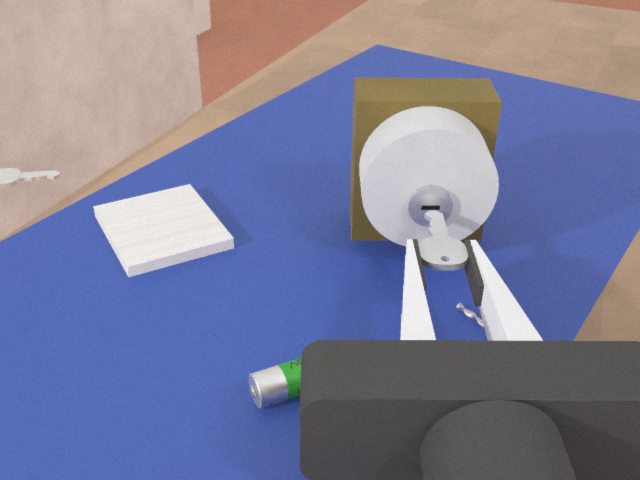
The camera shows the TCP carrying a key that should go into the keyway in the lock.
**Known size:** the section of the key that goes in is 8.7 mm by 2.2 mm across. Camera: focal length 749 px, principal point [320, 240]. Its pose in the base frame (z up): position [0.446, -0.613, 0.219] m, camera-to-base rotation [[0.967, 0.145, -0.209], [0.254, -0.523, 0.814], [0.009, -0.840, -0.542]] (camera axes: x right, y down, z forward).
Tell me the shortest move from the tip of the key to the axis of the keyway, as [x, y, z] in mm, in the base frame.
[-0.5, -0.1, 0.4]
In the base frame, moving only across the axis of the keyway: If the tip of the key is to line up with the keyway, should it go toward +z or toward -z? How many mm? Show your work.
Move to the right ≈ -0.4 mm, along [0.92, 0.24, 0.29]
Move further from the camera ≈ -0.5 mm, along [0.28, 0.08, -0.96]
z: -0.4 × 0.29 + -0.5 × -0.96 = 0.4 mm
Final answer: 0.4 mm +z
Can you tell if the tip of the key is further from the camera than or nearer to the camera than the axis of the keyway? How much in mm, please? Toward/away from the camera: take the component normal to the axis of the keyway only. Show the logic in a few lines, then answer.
Tip at [432, 212], keyway at [430, 207]
Gap along the axis ≈ 3.7 mm
Pushed straight in, it lands at [431, 208]
Its miss has a component of 0.9 px further from the camera
Scale that way ≈ 1.77 px/mm
Offset = 0.9 / 1.77 = 0.5 mm
Final answer: 0.5 mm further
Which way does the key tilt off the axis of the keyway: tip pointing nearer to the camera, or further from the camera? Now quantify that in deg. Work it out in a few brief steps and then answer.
If it were straight, the key would be seen about 32° from end-on
It's seen about 33° from end-on
Its rear end leans 33 - 32 = 1° further from the camera, so its tip points nearer to the camera
Final answer: 1° nearer
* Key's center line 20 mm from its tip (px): [438, 235]
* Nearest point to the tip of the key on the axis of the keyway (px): [431, 211]
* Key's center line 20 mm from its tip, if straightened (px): [438, 234]
